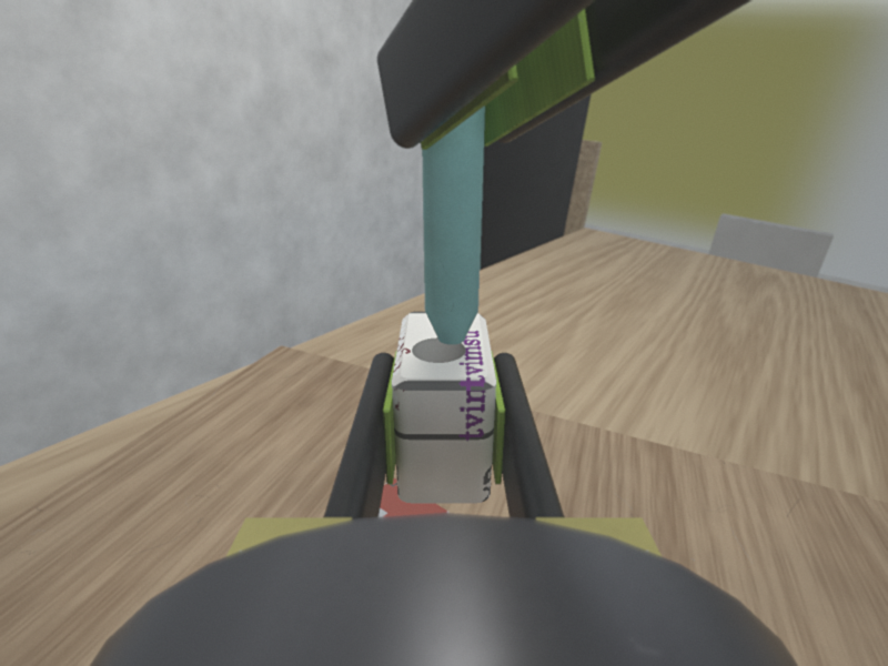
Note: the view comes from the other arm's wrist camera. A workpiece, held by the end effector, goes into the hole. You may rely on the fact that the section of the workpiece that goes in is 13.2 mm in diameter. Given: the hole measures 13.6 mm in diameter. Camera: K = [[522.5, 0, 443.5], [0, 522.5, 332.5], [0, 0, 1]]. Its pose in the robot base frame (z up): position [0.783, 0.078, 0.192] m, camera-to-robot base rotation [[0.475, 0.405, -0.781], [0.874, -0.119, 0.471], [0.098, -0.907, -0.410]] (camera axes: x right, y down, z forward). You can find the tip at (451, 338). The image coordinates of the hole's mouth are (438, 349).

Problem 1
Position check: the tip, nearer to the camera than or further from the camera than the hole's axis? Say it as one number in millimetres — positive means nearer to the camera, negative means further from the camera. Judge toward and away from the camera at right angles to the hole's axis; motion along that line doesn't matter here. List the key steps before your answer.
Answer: Tip at (451, 338), hole at (438, 349)
Gap along the axis ≈ 1.9 mm
Pushed straight in, it lands at (451, 345)
Its miss has a component of 4.4 px further from the camera
Scale that way ≈ 1.83 px/mm
Offset = 4.4 / 1.83 = 2.4 mm
So: -2.4
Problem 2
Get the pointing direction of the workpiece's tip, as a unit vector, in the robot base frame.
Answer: [0.02, 0.10, -0.99]
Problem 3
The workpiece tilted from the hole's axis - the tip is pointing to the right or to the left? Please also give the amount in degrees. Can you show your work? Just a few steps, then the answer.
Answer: Tip at (451, 338)
30 mm back along its center line: (452, 220)
If it were straight, that would be at (452, 220)
The difference has a component of 0.0 px to the left
At about 4.39 px/mm, that's 0.0 / 4.39 = 0.0 mm
Its back end leans asin(0.0 / 30) = 0° that way
So: 0°
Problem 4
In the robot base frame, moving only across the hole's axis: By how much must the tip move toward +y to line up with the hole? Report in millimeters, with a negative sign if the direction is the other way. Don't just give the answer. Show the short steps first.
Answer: Move to the right ≈ -3.2 mm, along [0.48, 0.87, 0.10]
Move further from the camera ≈ -2.4 mm, along [-0.88, 0.48, 0.03]
y: -3.2 × 0.87 + -2.4 × 0.48 = -3.9 mm
So: -3.9
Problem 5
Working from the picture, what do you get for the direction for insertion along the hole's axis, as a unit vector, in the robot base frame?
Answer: [0.02, 0.10, -0.99]
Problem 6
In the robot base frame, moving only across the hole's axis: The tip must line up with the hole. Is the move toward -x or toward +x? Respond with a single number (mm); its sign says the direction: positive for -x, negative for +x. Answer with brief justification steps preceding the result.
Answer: Move to the right ≈ -3.2 mm, along [0.48, 0.87, 0.10]
Move further from the camera ≈ -2.4 mm, along [-0.88, 0.48, 0.03]
x: -3.2 × 0.48 + -2.4 × -0.88 = 0.6 mm
So: -0.6
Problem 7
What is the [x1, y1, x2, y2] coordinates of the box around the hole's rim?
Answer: [411, 337, 465, 362]
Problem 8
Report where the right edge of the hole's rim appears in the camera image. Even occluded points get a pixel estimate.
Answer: (465, 349)
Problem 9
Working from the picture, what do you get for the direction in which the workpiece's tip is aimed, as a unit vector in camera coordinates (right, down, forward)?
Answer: [0.00, 0.90, 0.44]
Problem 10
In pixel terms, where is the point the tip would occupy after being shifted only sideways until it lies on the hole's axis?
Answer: (438, 343)
